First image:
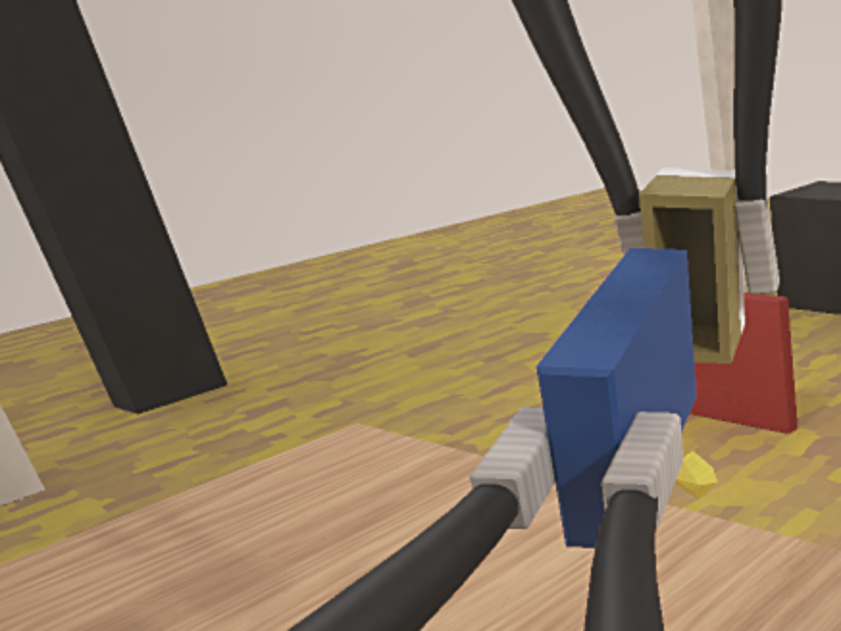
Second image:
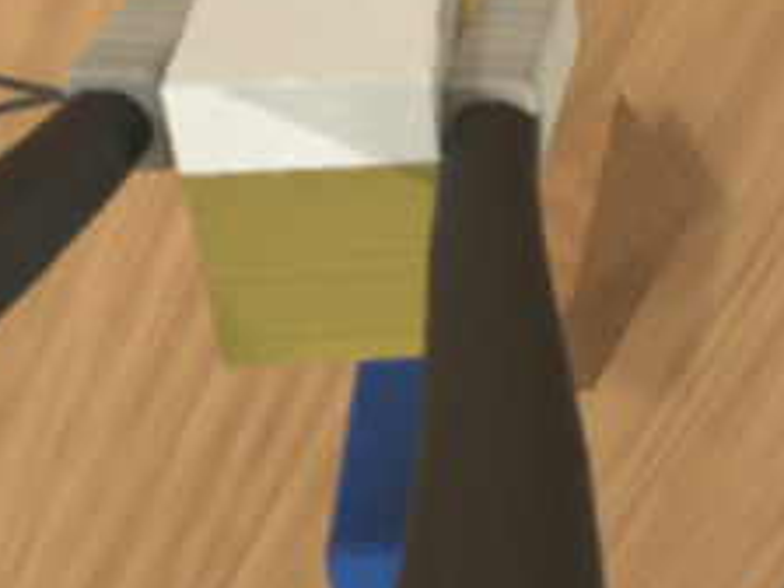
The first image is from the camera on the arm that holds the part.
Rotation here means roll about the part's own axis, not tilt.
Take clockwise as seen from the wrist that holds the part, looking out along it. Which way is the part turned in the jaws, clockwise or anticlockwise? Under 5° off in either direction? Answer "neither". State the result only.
neither
